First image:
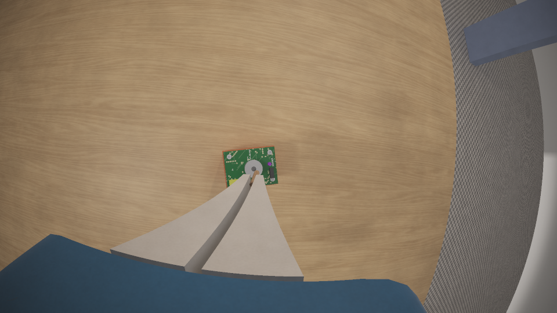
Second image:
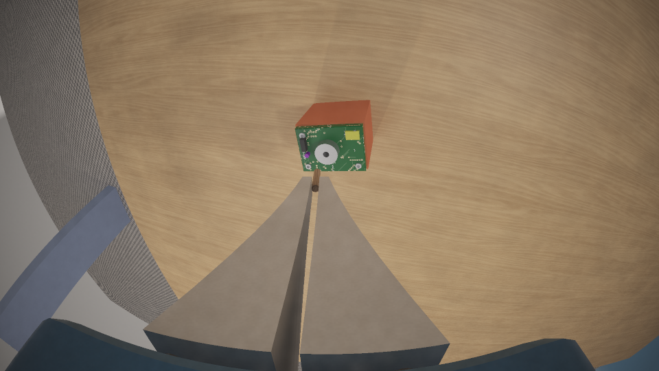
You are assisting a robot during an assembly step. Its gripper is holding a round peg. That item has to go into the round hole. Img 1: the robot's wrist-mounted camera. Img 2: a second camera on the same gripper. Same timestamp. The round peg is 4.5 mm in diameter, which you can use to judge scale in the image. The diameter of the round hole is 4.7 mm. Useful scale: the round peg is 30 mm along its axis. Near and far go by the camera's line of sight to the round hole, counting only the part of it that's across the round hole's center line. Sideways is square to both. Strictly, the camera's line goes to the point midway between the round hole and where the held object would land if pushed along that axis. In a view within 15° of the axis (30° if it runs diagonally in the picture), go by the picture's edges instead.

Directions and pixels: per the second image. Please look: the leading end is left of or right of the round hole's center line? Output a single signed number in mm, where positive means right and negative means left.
-0.5

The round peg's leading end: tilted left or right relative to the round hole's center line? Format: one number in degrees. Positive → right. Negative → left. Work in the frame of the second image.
-6

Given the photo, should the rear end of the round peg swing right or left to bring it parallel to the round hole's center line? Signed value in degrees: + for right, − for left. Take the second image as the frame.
-6
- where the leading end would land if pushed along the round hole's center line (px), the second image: (326, 153)
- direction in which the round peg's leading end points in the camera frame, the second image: [0.00, -0.37, 0.93]
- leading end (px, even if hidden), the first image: (256, 172)
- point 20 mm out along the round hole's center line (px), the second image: (319, 168)
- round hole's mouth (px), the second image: (326, 154)
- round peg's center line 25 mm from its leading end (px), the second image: (315, 185)

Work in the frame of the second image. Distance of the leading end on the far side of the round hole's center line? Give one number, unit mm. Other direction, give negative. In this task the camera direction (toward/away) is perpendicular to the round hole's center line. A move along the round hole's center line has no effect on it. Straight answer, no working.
-1.2
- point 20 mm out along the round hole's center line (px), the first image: (256, 170)

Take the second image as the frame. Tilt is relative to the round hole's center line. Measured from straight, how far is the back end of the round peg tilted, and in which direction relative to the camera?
17°, toward the camera

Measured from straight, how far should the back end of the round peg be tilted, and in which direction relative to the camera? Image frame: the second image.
17°, away from the camera
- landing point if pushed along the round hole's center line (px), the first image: (253, 170)
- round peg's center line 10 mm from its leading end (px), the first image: (255, 176)
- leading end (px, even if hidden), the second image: (317, 171)
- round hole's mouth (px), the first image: (253, 168)
